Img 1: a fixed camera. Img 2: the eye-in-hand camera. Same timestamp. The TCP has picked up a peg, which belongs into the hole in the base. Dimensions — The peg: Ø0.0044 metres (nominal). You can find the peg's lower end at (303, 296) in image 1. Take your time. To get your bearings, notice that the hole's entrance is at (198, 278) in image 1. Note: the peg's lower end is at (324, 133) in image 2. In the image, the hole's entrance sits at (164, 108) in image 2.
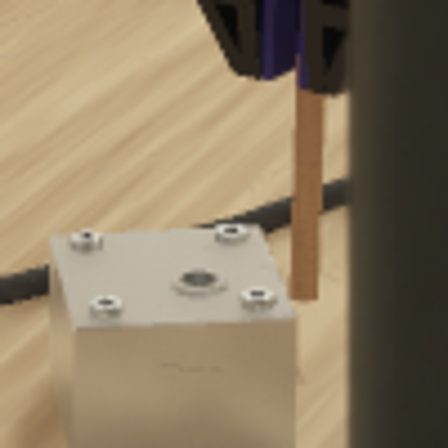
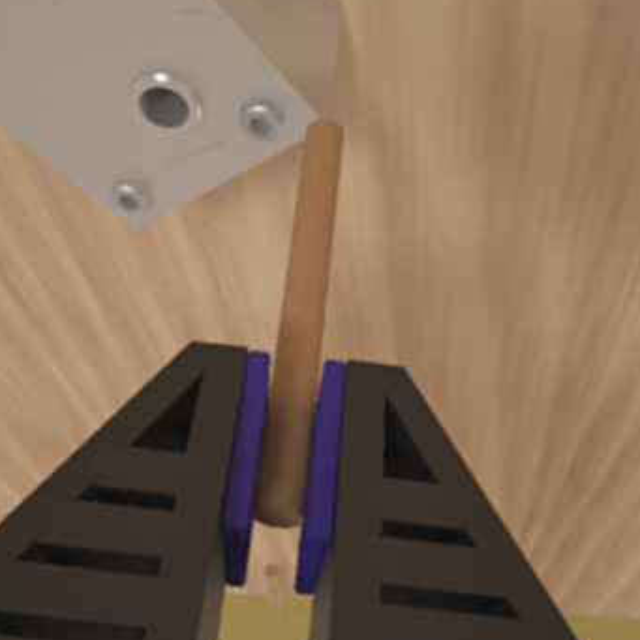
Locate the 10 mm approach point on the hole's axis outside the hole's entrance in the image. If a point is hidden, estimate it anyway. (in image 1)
(199, 218)
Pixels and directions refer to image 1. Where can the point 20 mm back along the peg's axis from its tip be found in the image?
(308, 171)
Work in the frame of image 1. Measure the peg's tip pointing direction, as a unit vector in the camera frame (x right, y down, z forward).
[0.01, 0.86, 0.50]
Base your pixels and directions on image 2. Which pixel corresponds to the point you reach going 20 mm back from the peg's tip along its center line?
(308, 271)
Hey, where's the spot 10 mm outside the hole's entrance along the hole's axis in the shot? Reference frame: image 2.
(147, 170)
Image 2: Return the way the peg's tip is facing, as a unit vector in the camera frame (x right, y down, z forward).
[0.10, -0.86, 0.51]
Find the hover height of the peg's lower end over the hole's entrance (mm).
1.5
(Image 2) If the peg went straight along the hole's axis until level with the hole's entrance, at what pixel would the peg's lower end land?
(326, 124)
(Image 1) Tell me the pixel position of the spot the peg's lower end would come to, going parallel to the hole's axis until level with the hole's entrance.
(303, 305)
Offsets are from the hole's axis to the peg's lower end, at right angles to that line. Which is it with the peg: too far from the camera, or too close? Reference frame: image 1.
Too close to the camera, 9.7 mm.
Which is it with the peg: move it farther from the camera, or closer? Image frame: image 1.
Move it farther from the camera, 9.7 mm.
